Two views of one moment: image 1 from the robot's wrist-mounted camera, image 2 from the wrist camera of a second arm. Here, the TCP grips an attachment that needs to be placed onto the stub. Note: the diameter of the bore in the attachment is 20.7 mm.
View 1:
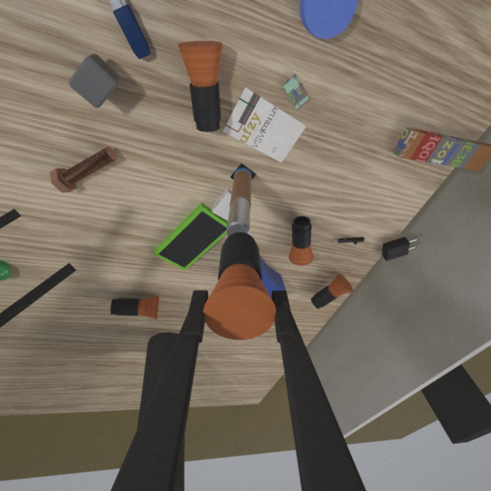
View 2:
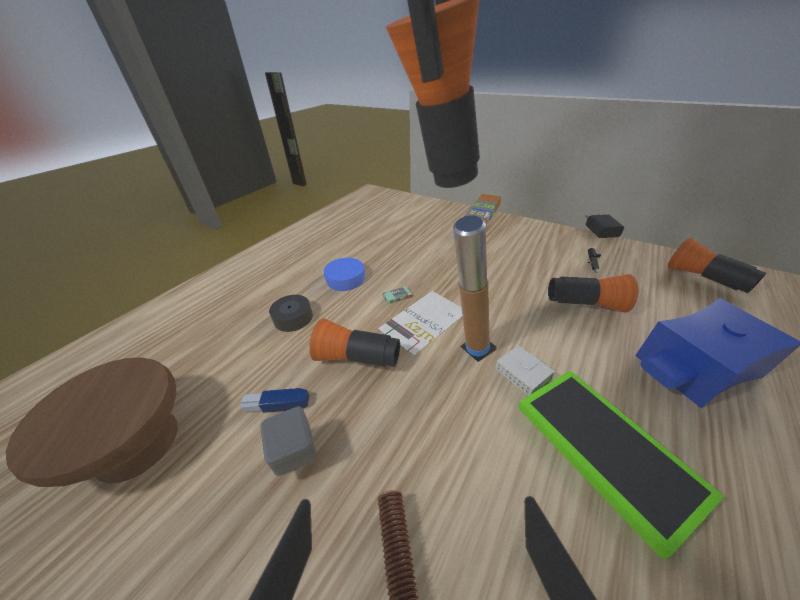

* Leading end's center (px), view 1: [240, 246]
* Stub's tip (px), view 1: [237, 232]
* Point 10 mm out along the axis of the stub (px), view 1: [237, 238]
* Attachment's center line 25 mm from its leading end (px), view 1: [240, 264]
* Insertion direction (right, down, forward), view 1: [0.02, -0.55, 0.83]
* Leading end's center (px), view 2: [455, 177]
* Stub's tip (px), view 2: [469, 223]
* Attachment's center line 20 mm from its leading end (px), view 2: [450, 140]
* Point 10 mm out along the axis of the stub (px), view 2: [468, 209]
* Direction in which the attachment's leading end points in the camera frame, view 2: [0.26, 0.68, 0.68]
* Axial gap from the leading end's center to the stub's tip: 30 mm
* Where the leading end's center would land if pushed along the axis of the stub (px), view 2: [460, 220]
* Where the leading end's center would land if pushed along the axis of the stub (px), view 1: [241, 226]

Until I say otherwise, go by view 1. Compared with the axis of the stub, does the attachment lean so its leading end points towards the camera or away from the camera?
Away

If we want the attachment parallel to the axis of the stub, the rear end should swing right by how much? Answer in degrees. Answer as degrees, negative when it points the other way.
-2

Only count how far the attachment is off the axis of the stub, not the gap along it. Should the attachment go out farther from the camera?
Yes

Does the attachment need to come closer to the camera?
No.
